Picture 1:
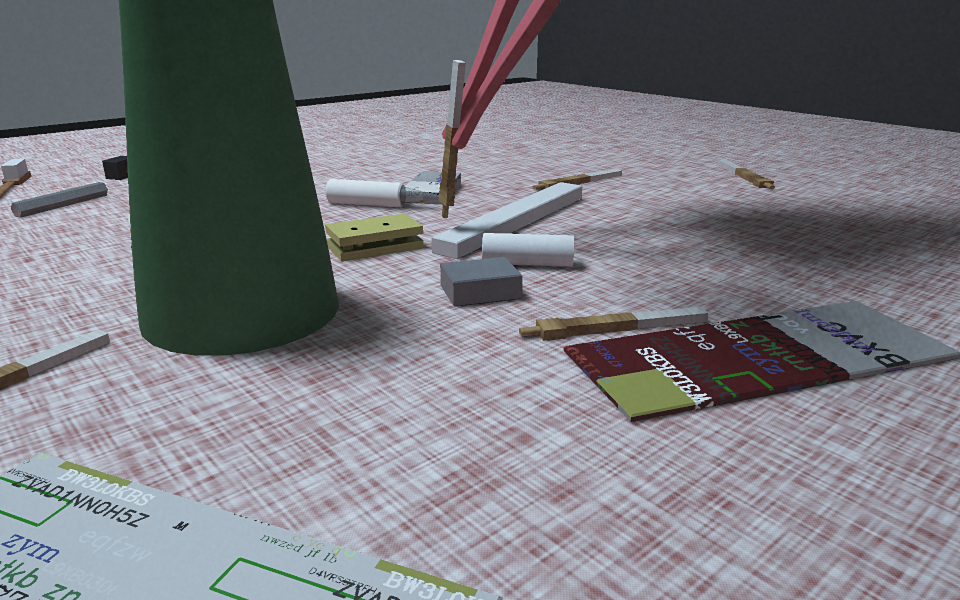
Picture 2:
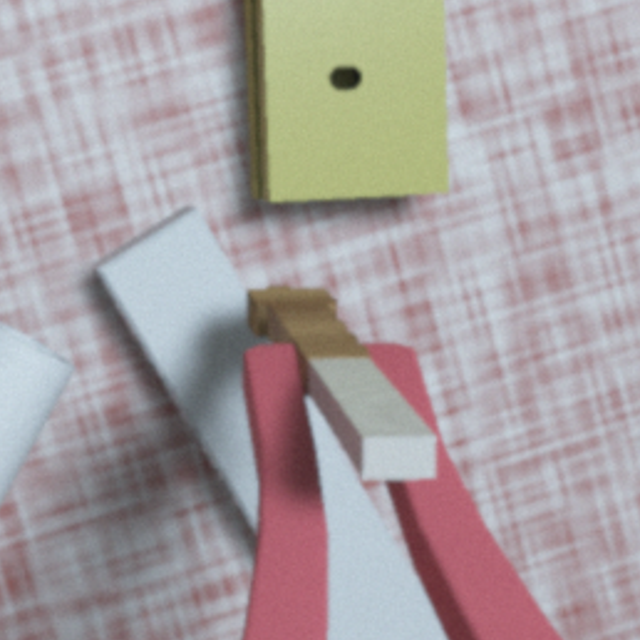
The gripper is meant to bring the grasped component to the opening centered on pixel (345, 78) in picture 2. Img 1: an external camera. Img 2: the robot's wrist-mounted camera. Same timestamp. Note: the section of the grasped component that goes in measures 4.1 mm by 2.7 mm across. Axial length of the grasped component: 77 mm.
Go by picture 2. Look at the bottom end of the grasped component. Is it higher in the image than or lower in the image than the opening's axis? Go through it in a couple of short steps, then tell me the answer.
Tip at [277, 294], opening at [345, 78]
Gap along the axis ≈ 3.0 mm
Pushed straight in, it lands at [272, 292]
Its miss has a component of 213.6 px down in the image
Scale that way ≈ 7.45 px/mm
Offset = 213.6 / 7.45 = 28.7 mm
=> Lower

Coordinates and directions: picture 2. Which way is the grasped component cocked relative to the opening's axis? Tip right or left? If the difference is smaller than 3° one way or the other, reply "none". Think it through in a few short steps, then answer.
Tip at [277, 294]
50 mm back along its center line: [343, 383]
If it were straight, that would be at [386, 345]
The difference has a component of 41.2 px left
At about 9.43 px/mm, that's 41.2 / 9.43 = 4.4 mm
Its tail end leans asin(4.4 / 50) = 5° that way, so its tip points right
=> Right

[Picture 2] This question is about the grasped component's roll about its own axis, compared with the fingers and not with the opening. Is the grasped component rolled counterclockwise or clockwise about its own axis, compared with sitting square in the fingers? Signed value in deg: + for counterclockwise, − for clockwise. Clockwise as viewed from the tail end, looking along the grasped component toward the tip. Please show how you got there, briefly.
Across its tip, its midline runs from [262, 294] to [292, 294]
Square in the fingers, that would run from [262, 294] to [292, 294]
So it's rolled about 0°
=> 0

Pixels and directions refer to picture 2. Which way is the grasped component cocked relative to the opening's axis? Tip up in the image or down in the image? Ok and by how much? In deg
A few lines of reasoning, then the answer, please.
Tip at [277, 294]
50 mm back along its center line: [343, 383]
If it were straight, that would be at [386, 345]
The difference has a component of 37.8 px down in the image
At about 9.63 px/mm, that's 37.8 / 9.63 = 3.9 mm
Its tail end leans asin(3.9 / 50) = 4° that way, so its tip points up in the image
=> Up, 4°
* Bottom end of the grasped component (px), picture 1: [444, 217]
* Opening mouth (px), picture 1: [385, 224]
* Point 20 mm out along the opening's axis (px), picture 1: [383, 186]
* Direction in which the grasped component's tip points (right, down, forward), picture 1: [-0.11, 0.89, 0.44]
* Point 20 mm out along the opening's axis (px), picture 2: [389, 73]
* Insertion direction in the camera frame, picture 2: [-0.12, -0.09, 0.99]
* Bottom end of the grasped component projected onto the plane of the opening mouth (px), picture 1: [444, 222]
